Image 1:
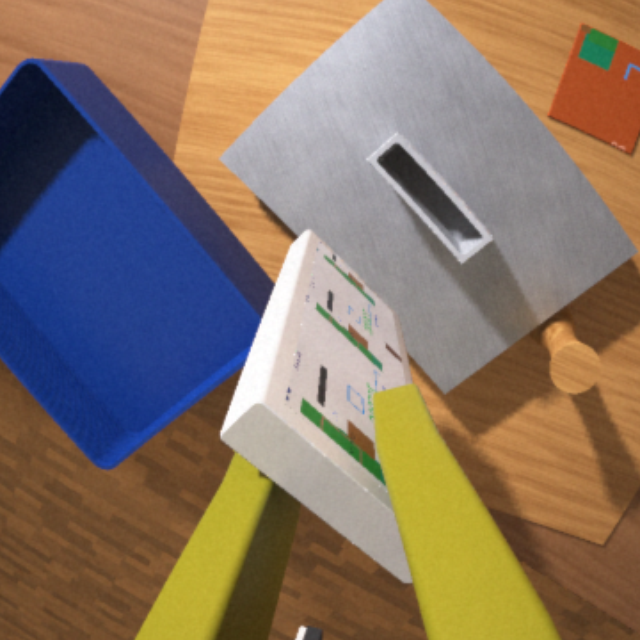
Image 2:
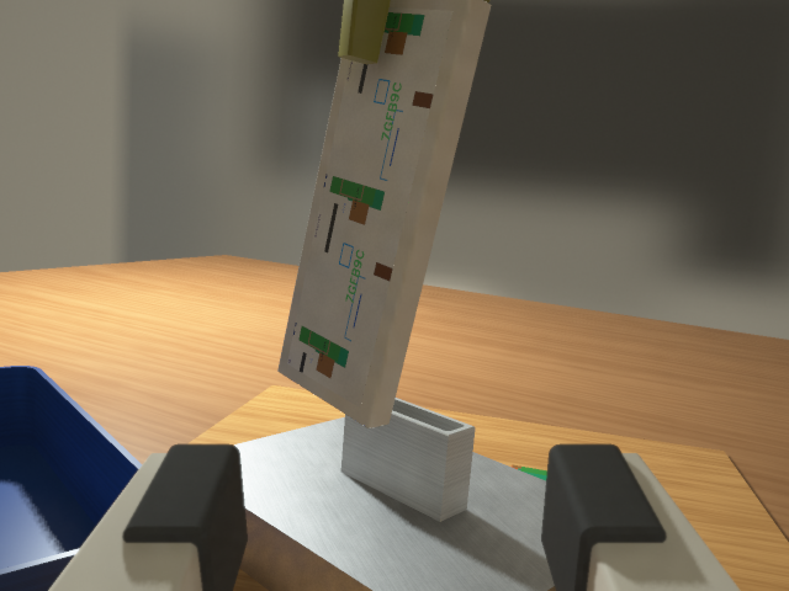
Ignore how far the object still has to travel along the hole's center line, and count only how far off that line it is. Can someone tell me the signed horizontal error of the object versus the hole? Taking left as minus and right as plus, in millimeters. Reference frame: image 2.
-29.8 mm
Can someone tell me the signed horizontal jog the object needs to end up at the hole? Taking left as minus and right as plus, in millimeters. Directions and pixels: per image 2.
+29.8 mm
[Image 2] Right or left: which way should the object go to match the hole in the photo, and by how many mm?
Right, 29.8 mm
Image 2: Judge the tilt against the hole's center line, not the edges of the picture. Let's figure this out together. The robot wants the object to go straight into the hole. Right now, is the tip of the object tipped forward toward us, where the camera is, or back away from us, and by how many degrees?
Back away from us, 3 degrees.
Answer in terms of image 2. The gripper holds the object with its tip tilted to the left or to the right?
The tip is tilted to the left.
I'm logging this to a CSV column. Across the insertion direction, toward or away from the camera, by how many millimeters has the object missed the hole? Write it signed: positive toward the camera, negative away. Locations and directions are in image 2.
34.1
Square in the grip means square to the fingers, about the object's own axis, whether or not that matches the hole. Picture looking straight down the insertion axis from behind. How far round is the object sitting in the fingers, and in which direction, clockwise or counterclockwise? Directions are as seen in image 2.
28° counterclockwise
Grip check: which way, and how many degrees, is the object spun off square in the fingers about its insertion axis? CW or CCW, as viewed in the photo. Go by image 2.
CCW 28°
